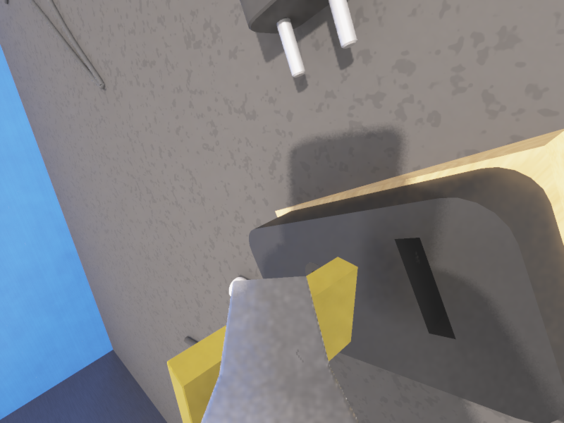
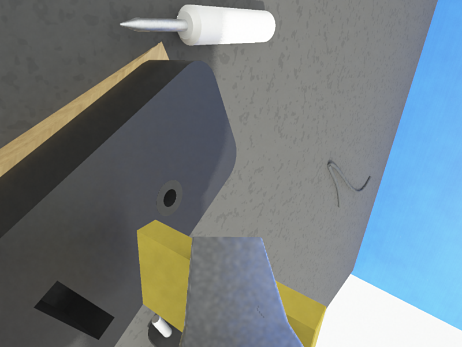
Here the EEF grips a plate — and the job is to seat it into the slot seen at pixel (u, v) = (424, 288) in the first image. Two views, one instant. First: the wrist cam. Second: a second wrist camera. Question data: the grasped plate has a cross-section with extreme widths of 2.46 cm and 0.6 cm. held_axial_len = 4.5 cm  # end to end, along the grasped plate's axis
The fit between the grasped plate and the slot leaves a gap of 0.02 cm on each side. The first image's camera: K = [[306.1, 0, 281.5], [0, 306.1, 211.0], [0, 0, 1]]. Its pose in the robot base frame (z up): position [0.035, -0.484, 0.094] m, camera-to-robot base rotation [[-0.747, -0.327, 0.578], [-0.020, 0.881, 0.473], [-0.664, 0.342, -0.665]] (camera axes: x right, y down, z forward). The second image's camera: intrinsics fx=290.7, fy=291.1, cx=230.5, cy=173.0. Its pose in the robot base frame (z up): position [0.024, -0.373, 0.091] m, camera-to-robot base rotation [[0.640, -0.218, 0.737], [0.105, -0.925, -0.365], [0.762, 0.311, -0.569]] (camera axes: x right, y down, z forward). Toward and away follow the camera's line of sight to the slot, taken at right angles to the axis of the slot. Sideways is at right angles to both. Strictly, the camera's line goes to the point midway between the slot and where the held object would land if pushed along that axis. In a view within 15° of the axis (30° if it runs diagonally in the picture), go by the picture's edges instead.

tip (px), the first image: [345, 300]
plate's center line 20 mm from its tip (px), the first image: [289, 342]
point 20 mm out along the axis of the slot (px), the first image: [372, 339]
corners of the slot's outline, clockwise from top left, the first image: [394, 239], [419, 237], [456, 339], [428, 333]
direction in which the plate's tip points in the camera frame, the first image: [0.75, -0.30, 0.59]
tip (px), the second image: [148, 263]
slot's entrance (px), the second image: [79, 313]
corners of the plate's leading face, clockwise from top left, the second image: [136, 230], [154, 219], [158, 289], [142, 303]
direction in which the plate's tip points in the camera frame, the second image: [-0.83, -0.28, 0.48]
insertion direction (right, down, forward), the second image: [-0.84, -0.21, 0.50]
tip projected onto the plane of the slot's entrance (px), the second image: [126, 251]
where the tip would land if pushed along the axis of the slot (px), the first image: [365, 284]

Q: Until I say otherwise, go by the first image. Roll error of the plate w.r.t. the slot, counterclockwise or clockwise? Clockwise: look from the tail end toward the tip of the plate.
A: clockwise

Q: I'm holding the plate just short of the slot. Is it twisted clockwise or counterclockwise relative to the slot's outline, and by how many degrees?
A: Clockwise, 27.0 degrees.

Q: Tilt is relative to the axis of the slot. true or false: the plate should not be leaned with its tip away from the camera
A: true

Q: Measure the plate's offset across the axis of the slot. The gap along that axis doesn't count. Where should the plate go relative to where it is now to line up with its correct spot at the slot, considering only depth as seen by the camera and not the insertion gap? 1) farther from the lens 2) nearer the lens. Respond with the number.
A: 2

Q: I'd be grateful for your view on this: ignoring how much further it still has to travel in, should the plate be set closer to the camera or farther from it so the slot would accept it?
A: closer

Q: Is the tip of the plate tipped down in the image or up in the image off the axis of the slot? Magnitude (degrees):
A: 1.1° down

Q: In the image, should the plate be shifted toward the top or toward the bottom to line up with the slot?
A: Toward the bottom
